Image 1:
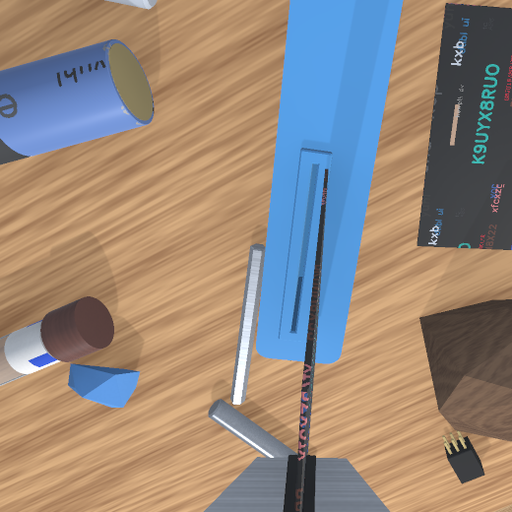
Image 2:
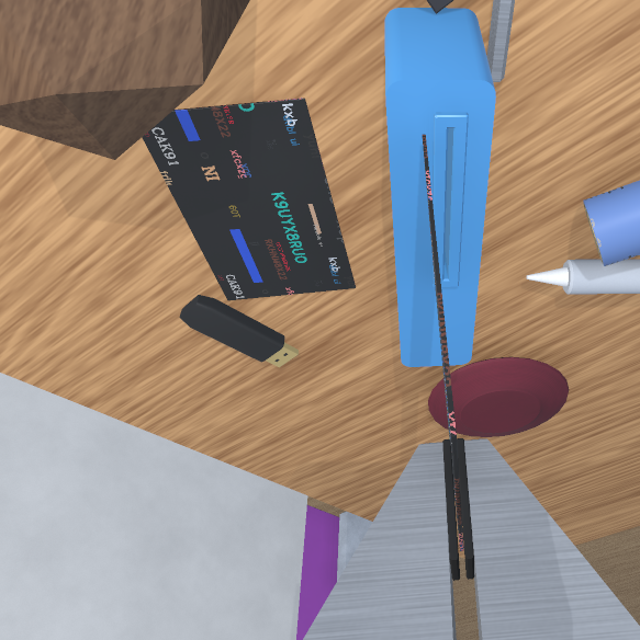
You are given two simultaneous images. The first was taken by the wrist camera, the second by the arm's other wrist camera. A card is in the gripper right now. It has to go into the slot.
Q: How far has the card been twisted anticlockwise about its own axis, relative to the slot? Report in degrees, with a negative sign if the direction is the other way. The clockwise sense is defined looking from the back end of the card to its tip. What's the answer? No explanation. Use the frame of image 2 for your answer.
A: 4
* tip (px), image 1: (320, 258)
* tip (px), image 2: (430, 217)
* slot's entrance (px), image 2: (448, 213)
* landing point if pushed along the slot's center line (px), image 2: (430, 214)
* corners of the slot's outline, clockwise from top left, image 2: (448, 132), (453, 132), (448, 278), (444, 278)
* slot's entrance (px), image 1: (303, 253)
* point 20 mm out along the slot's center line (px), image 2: (453, 261)
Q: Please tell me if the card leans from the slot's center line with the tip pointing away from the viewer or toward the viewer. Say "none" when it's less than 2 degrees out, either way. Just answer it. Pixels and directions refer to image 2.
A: none
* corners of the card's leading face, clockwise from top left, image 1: (324, 173), (328, 173), (317, 332), (314, 332)
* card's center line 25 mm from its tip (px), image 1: (316, 305)
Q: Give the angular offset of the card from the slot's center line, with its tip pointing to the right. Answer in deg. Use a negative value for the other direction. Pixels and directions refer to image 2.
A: 0
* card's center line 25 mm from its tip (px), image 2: (436, 279)
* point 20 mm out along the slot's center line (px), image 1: (298, 289)
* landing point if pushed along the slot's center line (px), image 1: (321, 255)
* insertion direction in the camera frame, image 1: [-0.06, -0.39, 0.92]
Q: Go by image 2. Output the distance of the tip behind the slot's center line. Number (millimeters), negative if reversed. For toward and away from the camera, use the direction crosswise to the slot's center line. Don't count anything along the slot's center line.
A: 0
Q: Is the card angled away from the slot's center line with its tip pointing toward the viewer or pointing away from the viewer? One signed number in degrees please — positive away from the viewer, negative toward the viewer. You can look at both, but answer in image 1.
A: 0
